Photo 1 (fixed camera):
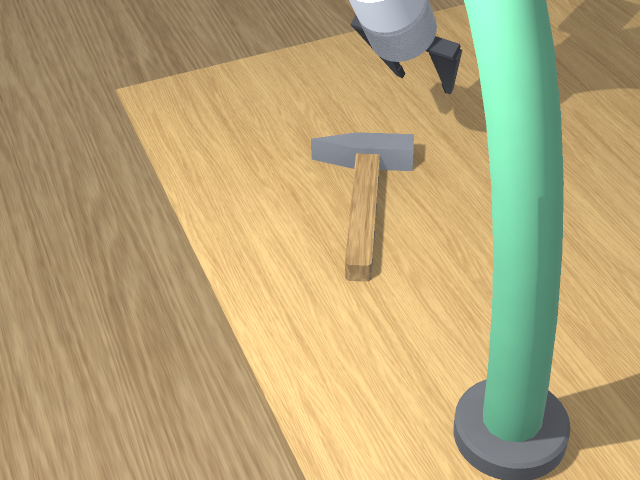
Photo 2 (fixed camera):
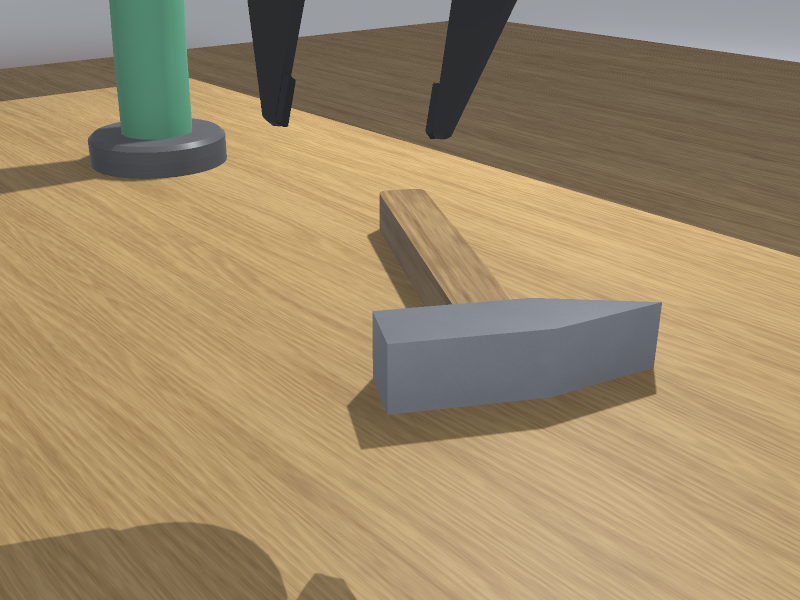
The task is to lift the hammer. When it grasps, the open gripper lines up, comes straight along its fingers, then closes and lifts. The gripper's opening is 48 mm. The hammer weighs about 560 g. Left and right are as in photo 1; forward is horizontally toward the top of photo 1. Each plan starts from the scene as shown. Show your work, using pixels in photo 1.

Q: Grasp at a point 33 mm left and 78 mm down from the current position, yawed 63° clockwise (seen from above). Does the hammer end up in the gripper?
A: Open fingertips: (388, 160) and (392, 133)
Their height above the table: 21 mm
Way in: clear.
The fingers overlap it by 10 mm from their tips.
Width at the pads: 27 mm
Once gripped, the pads press on it head-on.
Weight: about 560 g
Center of mass: (371, 156)
The pads can hold that.
Answer: Yes.

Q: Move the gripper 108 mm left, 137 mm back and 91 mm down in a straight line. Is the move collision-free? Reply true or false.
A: Path of the gripper's tip: (424, 83) to (319, 244)
Height above the table: 99 mm to 8 mm
After 167 mm, a finger hits the hammer at (355, 231).
Answer: false
